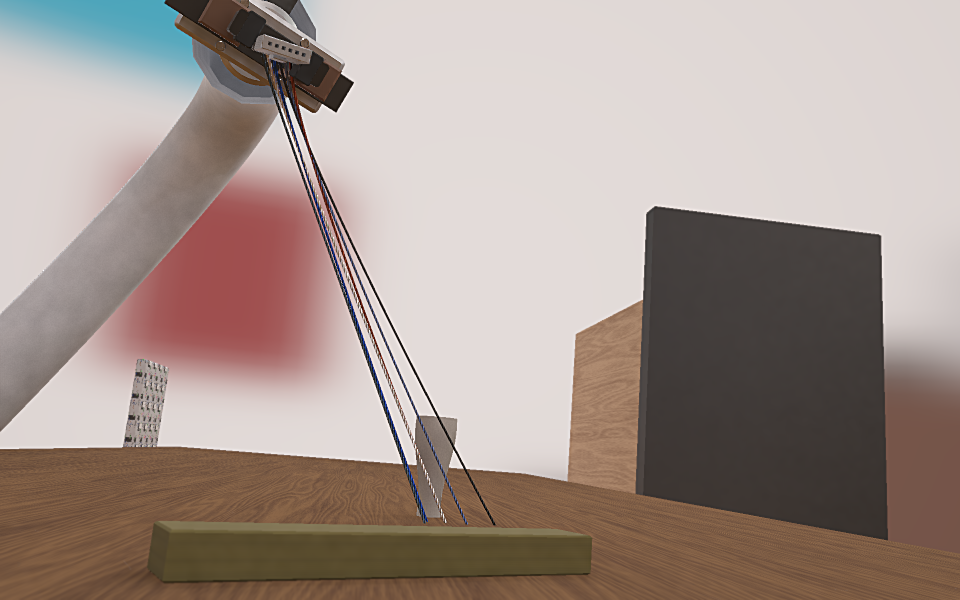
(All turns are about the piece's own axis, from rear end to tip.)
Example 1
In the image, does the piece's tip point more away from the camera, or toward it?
toward

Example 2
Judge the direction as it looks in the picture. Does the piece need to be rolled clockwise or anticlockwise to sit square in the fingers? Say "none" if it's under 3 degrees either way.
clockwise

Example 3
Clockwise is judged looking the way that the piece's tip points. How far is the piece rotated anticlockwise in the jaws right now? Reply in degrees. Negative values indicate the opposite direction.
-15

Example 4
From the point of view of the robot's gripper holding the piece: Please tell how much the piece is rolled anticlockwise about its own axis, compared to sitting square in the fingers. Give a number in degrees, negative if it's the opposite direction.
-15
